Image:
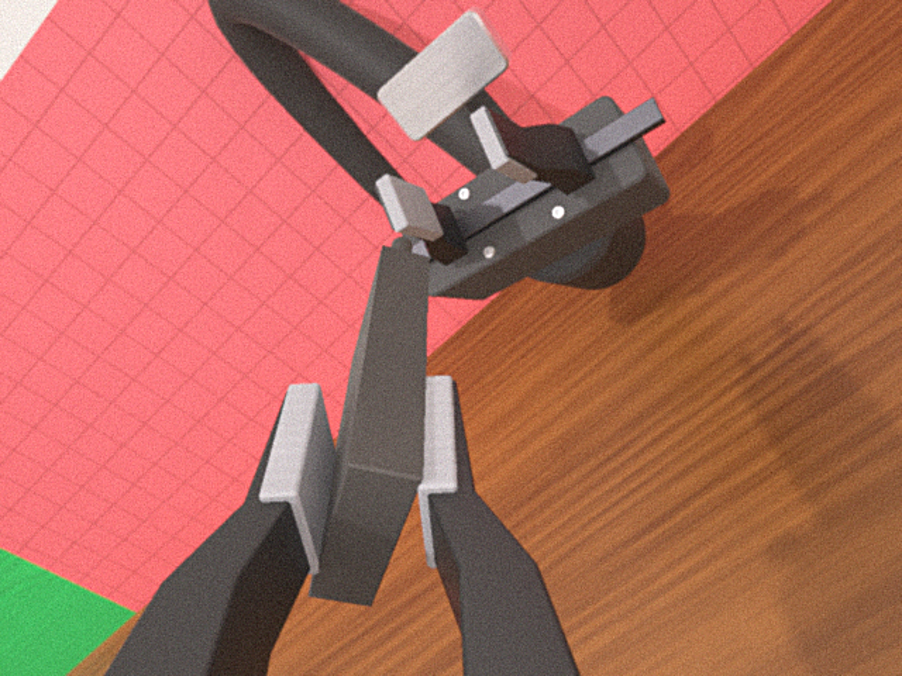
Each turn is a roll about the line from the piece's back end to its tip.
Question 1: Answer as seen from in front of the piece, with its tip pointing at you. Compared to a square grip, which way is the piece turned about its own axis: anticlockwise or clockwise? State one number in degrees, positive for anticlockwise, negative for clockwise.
+20
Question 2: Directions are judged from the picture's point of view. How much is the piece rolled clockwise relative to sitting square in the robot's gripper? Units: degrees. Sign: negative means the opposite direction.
+20
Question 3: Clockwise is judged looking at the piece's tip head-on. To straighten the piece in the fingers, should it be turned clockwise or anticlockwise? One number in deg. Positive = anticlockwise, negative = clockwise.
-20
